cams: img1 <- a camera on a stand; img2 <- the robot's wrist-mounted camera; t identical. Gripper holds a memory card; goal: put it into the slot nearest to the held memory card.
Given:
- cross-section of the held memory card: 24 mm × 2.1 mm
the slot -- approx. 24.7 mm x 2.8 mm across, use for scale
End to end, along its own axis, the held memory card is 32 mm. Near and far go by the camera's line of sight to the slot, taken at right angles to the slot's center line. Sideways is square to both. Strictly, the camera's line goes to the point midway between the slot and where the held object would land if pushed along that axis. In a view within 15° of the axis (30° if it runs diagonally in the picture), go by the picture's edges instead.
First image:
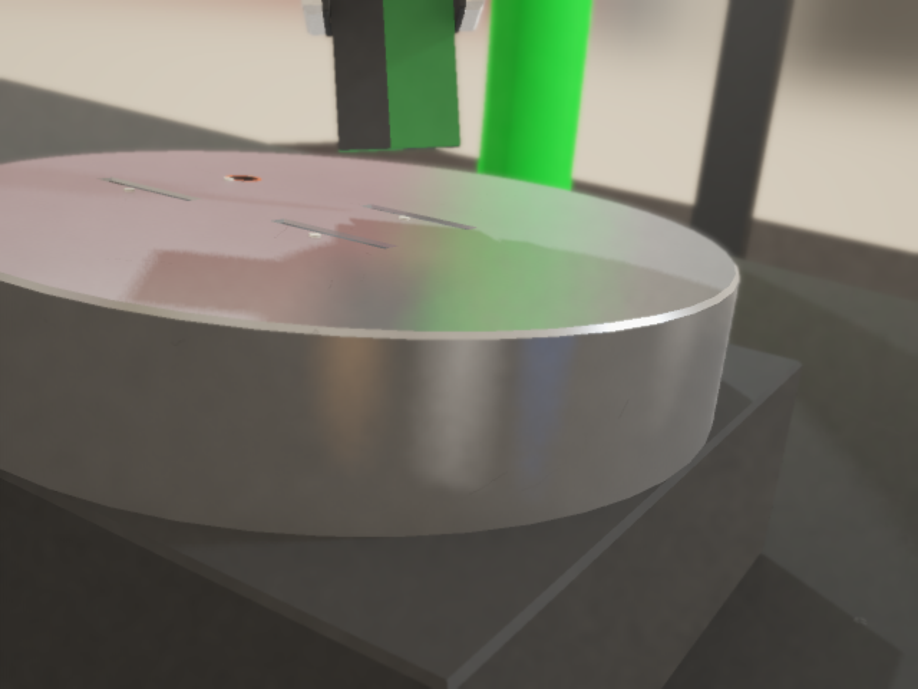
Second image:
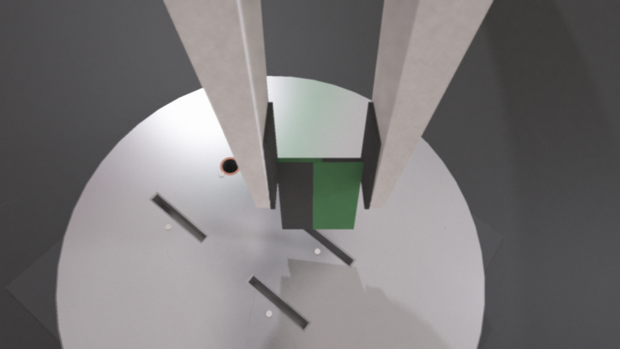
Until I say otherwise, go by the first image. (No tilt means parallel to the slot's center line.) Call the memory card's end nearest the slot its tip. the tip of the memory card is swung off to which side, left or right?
right

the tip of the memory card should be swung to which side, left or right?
left

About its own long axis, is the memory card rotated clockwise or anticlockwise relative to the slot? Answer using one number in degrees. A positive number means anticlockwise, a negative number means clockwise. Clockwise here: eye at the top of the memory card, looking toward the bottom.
+37

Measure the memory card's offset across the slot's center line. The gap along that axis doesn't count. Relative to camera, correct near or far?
Near

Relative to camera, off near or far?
Far

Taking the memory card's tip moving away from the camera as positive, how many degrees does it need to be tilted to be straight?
19°

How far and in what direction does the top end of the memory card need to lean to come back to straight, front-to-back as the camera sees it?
19° toward the camera

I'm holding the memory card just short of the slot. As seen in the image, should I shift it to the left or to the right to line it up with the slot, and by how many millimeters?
To the right, 5 mm

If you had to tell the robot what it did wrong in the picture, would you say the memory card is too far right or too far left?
I'd say it's too far left.

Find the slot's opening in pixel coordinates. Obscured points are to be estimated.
(417, 216)

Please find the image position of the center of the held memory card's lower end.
(399, 149)

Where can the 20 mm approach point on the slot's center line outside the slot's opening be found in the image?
(426, 114)

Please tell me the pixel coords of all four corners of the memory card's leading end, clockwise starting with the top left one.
(338, 150), (461, 145), (460, 148), (338, 152)

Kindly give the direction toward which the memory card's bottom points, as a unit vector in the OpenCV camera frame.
[0.06, 1.00, 0.00]

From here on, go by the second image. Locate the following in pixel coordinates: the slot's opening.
(325, 241)

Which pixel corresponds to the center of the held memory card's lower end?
(317, 227)

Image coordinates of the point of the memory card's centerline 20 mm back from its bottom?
(318, 188)

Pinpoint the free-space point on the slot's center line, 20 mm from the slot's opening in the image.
(335, 226)

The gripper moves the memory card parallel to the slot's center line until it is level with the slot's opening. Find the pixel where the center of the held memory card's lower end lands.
(313, 236)

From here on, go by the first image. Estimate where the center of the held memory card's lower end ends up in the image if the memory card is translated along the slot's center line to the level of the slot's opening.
(394, 213)

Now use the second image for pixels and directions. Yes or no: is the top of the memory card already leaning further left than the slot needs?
yes

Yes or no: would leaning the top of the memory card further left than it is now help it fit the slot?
no
